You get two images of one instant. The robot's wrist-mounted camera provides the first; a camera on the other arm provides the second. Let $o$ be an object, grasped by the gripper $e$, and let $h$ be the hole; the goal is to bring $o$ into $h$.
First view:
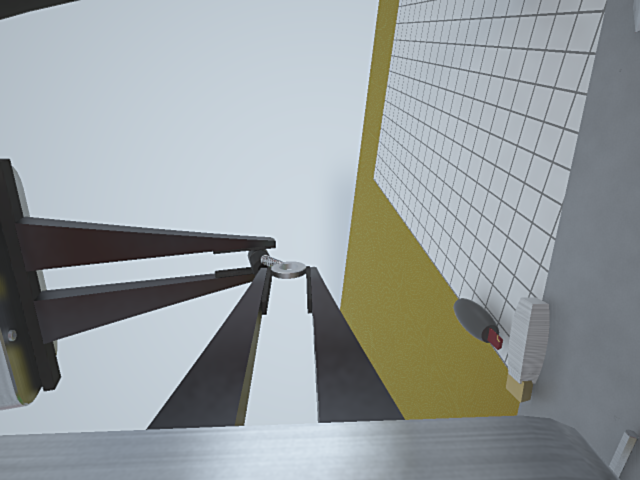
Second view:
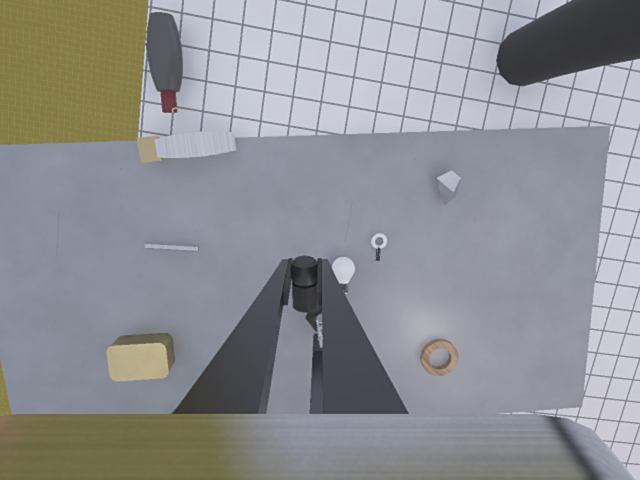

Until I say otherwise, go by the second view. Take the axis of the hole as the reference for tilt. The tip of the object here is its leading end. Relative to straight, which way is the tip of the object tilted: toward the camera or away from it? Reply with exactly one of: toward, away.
toward
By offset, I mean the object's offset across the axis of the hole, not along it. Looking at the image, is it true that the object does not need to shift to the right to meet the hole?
Yes
